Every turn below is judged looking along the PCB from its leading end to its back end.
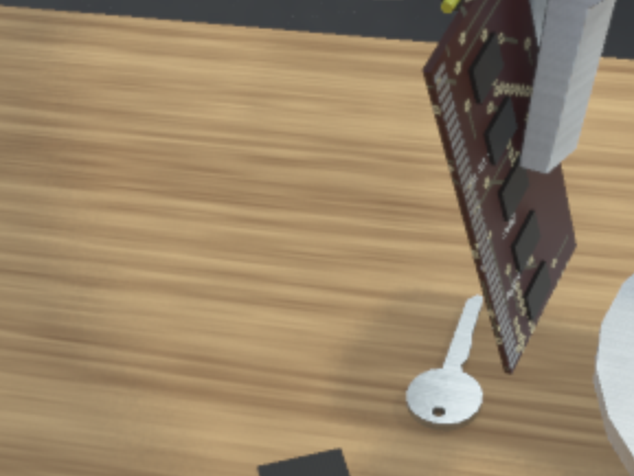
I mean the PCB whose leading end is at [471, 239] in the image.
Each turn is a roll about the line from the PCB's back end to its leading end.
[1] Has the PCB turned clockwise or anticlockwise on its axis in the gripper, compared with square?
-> Anticlockwise
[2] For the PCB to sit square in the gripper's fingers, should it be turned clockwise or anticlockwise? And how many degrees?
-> Clockwise, 8 deg
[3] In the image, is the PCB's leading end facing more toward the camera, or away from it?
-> Toward
